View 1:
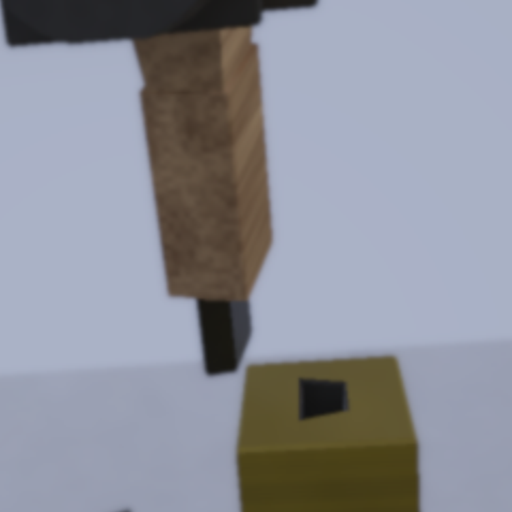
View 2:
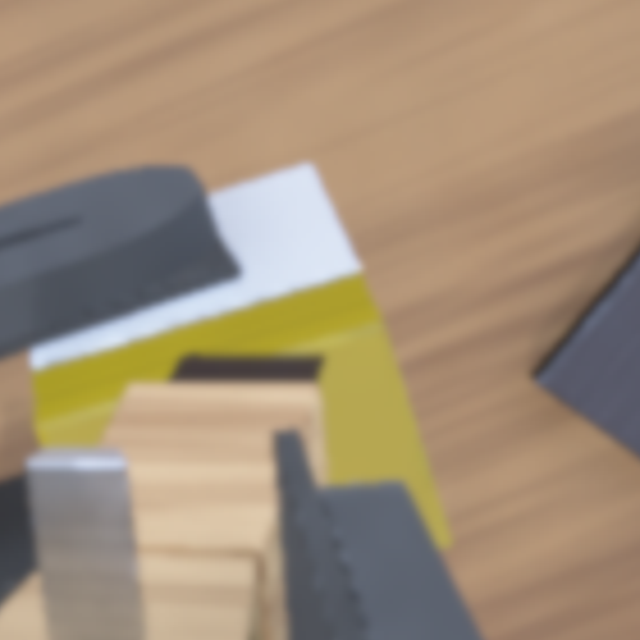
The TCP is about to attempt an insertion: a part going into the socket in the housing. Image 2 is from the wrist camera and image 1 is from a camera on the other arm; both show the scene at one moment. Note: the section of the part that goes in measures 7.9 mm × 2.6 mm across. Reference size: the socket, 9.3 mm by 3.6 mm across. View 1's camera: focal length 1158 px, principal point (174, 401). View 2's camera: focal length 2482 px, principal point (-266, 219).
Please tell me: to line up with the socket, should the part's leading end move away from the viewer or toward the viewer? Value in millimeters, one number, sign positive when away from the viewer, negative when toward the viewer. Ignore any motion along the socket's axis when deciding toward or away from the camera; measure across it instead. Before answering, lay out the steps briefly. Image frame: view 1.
View 1: tip at (231, 354), socket at (323, 396)
View 2: tip at (256, 372), socket at (244, 487)
Let g be the gap along the axis, d the offset away from view 1's camera, and s the offset to the right in view 1
s ≈ -7.6 mm
In view 1 it looks 4.2 mm out along the axis: 0.93 g + 0.36 d + 0.01 s = 4.2
In view 2 it looks 2.1 mm across the axis (right is positive): 0.99 d + 0.11 s = 2.1
Solving: g = 3.4 mm, d = 3.0 mm
Answer: -3.0

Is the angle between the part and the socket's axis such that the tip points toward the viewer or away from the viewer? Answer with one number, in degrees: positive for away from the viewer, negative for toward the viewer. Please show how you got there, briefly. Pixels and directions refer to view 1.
If it were straight, the part would be seen about 71° from end-on
It's seen about 56° from end-on
Its rear end leans 71 - 56 = 15° toward the viewer, so its tip points away from the viewer
Answer: +15

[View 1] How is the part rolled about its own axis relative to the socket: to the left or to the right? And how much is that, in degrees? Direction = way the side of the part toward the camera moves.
12° left
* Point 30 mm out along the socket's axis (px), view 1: (301, 29)
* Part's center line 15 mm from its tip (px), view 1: (214, 199)
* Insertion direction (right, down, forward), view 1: [0.10, 0.93, 0.35]
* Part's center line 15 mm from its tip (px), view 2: (205, 500)
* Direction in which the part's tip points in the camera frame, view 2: [0.35, -0.36, 0.86]
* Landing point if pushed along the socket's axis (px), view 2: (249, 351)
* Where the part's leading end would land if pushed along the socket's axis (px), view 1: (234, 391)

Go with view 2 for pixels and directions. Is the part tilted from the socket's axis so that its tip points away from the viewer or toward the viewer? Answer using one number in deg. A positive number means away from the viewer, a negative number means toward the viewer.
-1

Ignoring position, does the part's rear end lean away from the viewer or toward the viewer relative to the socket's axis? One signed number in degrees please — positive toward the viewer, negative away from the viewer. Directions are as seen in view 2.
-1
